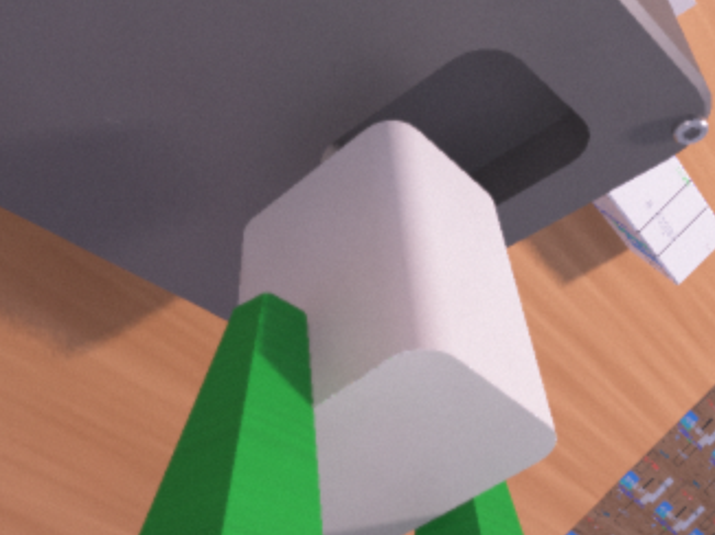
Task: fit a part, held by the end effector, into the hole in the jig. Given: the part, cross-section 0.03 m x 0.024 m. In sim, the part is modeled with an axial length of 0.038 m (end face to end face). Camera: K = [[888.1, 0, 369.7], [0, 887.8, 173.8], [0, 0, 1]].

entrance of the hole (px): (454, 153)
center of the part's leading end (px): (368, 223)
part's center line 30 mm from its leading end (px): (385, 400)
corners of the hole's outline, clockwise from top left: (302, 163), (491, 32), (607, 142), (425, 247)
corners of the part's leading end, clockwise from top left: (229, 236), (392, 107), (507, 211), (348, 320)
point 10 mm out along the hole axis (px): (462, 206)
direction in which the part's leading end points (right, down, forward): [-0.06, -0.61, 0.79]
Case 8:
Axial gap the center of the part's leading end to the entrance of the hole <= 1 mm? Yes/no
no
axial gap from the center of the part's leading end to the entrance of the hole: 9.9 mm
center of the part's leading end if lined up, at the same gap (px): (462, 205)
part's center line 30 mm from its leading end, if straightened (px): (380, 425)
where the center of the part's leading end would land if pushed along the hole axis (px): (365, 171)
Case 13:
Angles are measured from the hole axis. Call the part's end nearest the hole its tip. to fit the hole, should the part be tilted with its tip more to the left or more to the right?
right
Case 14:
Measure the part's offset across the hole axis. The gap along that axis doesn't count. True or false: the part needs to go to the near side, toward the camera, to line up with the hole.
True
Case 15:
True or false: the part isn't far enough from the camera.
False
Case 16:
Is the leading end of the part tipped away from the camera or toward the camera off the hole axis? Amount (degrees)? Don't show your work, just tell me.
away, 9 degrees
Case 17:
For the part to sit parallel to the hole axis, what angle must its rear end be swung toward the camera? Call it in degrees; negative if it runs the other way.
-9
